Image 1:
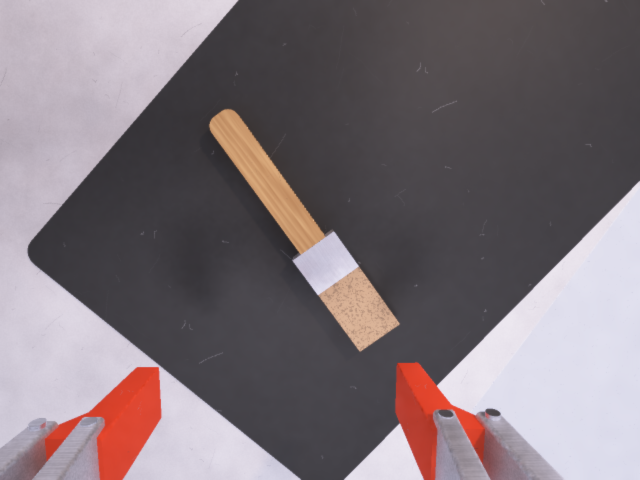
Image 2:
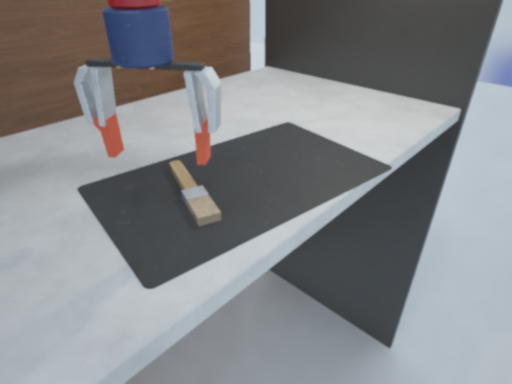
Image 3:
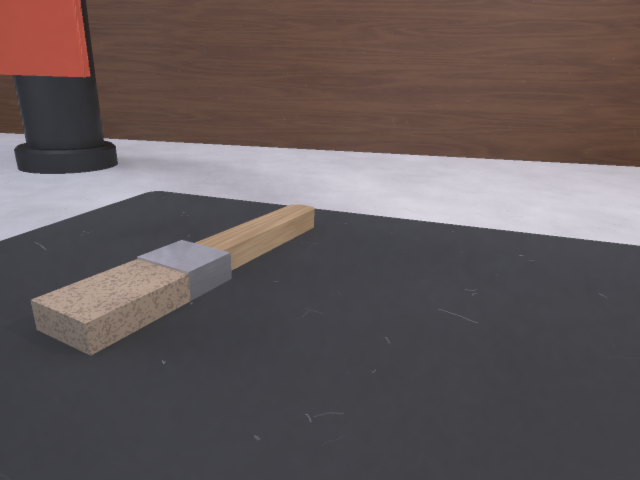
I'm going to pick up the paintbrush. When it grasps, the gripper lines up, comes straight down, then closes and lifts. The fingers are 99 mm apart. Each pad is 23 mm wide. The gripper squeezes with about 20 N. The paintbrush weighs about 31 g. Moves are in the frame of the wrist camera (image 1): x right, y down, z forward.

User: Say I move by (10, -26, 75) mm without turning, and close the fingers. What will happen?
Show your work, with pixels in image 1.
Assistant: Open fingertips: (227, 301) and (388, 300)
Their height above the table: 9 mm
Way in: a finger hits the paintbrush at (389, 318).
Answer: A finger hits the paintbrush on the way in.

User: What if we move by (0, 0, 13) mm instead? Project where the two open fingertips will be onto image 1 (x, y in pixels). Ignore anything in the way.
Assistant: (172, 381) and (390, 377)

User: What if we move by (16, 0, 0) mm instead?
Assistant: (199, 392) and (433, 388)
